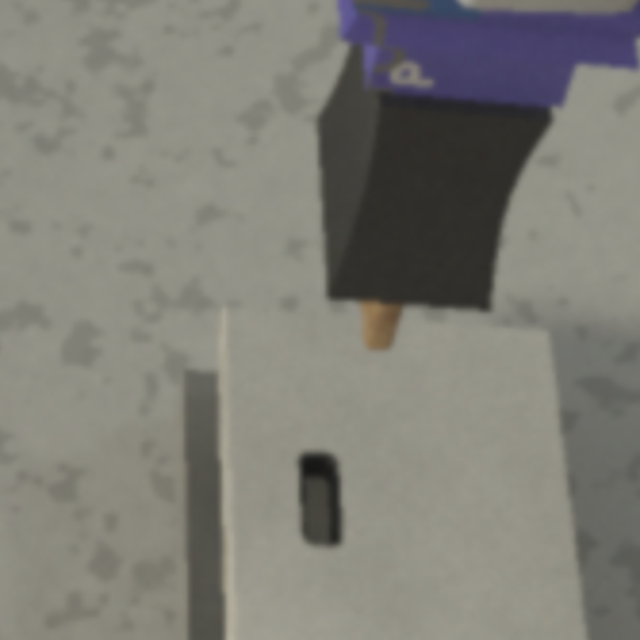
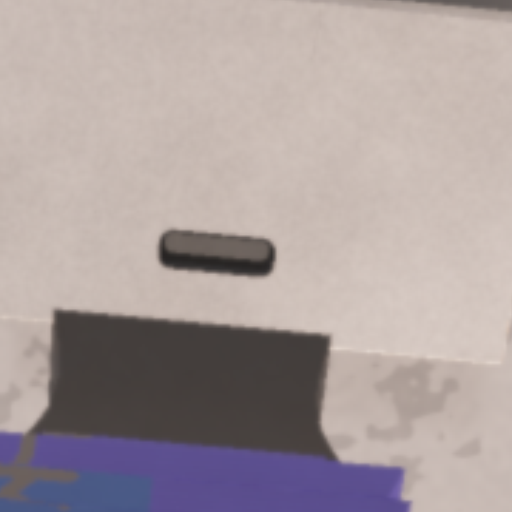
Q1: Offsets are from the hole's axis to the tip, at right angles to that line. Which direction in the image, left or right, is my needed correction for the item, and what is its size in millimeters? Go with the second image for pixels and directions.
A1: Right, 2.5 mm
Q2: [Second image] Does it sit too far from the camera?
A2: No.
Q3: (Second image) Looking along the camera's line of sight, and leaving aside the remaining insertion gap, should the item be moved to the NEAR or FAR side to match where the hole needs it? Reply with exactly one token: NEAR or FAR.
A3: FAR
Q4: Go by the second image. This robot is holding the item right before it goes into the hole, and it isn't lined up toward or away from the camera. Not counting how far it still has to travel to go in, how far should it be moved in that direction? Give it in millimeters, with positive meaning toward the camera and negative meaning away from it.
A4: -0.8 mm
